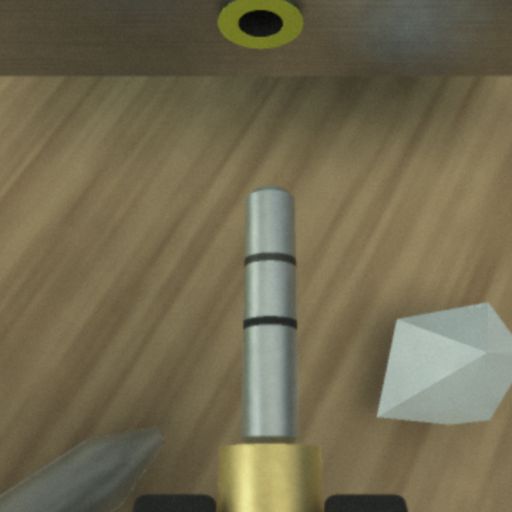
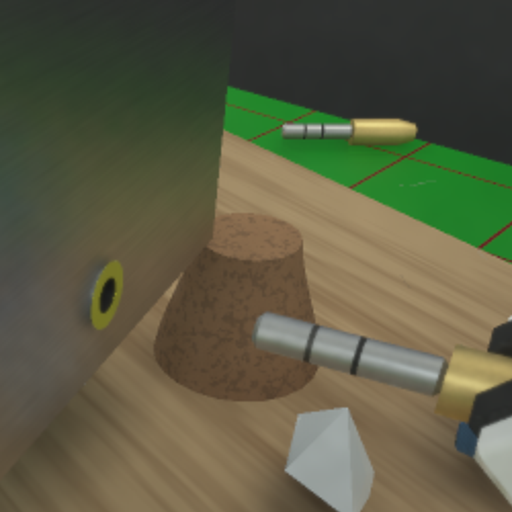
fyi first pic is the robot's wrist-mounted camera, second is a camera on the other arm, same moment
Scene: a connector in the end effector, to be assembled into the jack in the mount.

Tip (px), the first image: (270, 192)
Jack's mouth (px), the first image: (260, 23)
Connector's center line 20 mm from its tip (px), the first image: (270, 352)
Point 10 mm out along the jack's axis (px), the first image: (260, 81)
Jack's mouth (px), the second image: (107, 295)
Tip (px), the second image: (256, 328)
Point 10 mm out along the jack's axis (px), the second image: (158, 309)
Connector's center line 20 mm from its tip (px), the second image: (378, 361)
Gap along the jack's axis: 27 mm
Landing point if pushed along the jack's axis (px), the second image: (111, 289)
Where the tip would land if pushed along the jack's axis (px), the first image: (270, 22)
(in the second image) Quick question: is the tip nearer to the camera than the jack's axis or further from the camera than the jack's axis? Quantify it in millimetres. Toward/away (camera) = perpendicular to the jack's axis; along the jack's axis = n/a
1 mm further
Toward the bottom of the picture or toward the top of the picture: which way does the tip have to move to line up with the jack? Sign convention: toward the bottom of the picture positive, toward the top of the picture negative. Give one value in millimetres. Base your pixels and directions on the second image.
+1
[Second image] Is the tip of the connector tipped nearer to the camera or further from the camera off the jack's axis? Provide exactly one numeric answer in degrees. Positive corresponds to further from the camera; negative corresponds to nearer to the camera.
0
